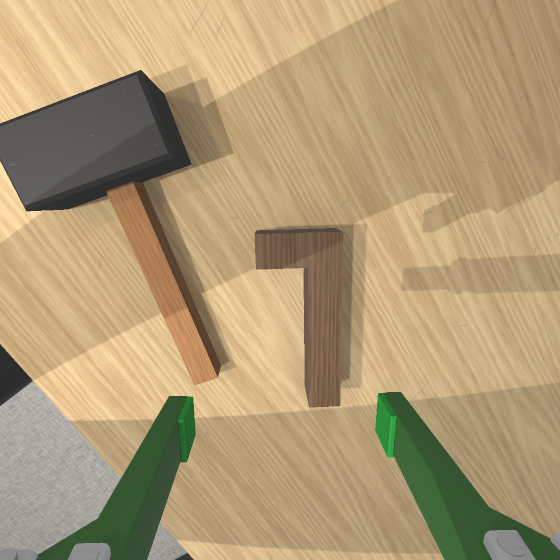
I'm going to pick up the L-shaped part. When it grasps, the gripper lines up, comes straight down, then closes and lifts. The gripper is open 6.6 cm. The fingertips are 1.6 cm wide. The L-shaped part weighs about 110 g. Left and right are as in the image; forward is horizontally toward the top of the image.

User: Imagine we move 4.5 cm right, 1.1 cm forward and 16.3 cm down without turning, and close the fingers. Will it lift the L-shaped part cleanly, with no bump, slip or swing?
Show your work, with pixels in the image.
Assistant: Open fingertips: (291, 279) and (369, 279)
Their height above the table: 2.0 cm
Way in: clear.
The fingers overlap it by 1.5 cm from their tips.
Width at the pads: 2.7 cm
Once gripped, the pads press on it head-on.
Weight: about 110 g
Center of mass: (313, 303), 2.3 cm horizontally from the middle of where it's gripped
The pads can hold that.
Answer: Yes.

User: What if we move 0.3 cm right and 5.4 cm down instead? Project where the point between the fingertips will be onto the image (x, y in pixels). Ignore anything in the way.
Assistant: (286, 349)

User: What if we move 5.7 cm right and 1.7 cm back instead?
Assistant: (435, 449)

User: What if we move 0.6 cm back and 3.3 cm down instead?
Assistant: (282, 380)

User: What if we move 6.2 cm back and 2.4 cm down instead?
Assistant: (283, 496)
